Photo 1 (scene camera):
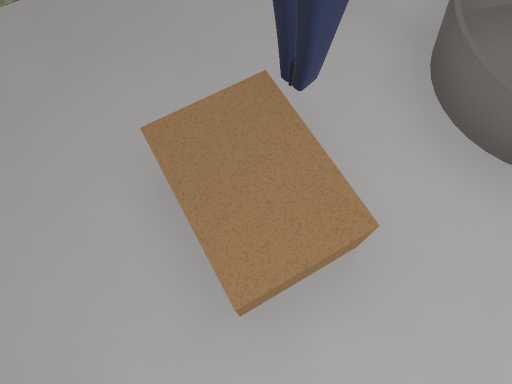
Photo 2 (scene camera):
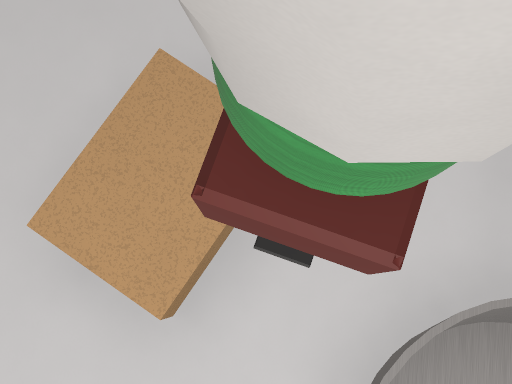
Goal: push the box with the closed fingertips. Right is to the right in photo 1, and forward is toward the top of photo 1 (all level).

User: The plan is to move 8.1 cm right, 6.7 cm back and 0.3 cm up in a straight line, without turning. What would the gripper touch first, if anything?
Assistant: Nothing
